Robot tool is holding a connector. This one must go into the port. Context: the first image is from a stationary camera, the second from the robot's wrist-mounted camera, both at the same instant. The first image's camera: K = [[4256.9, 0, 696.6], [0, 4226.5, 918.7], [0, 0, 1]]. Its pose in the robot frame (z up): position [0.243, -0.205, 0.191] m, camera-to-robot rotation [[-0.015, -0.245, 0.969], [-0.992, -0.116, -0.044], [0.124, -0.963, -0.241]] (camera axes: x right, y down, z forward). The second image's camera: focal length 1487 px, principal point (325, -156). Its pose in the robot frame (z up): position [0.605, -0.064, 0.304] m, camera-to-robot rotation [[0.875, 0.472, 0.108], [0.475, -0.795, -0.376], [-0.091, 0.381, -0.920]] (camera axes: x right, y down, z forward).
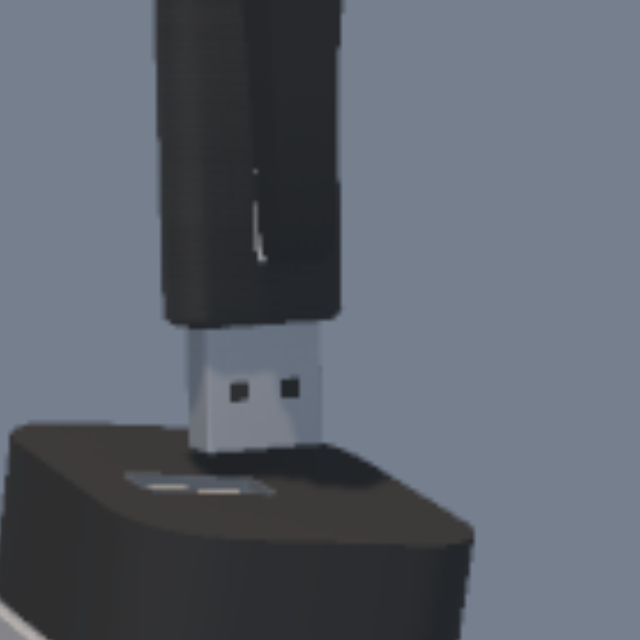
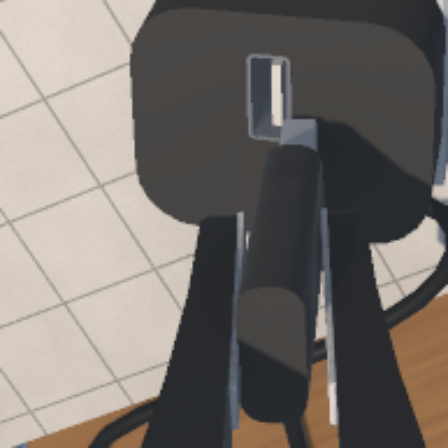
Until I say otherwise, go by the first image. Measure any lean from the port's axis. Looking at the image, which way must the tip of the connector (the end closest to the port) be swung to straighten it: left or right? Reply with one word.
left
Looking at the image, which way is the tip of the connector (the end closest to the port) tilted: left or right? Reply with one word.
right
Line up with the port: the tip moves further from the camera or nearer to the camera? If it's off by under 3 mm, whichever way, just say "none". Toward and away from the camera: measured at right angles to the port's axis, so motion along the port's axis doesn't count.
Nearer
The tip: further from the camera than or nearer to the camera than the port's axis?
Further
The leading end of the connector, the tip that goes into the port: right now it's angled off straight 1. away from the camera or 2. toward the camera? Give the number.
2
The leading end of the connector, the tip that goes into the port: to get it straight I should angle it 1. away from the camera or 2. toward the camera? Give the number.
1
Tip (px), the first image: (256, 446)
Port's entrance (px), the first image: (199, 484)
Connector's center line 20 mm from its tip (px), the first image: (251, 234)
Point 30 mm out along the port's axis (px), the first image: (241, 165)
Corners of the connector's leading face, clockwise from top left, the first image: (188, 448), (302, 438), (323, 444), (208, 454)
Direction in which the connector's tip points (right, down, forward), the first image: [0.00, 0.96, 0.27]
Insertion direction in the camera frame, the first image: [-0.16, 0.94, 0.30]
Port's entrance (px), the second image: (269, 98)
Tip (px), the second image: (301, 158)
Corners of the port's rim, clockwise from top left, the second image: (250, 56), (286, 60), (287, 138), (252, 135)
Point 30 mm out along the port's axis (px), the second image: (218, 232)
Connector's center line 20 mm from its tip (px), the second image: (290, 234)
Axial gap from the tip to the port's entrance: 2.7 mm
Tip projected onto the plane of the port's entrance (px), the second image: (304, 147)
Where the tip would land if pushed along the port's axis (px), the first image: (252, 473)
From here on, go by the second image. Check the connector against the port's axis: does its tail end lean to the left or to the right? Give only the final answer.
Right
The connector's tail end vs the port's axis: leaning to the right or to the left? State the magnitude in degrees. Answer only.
4° right
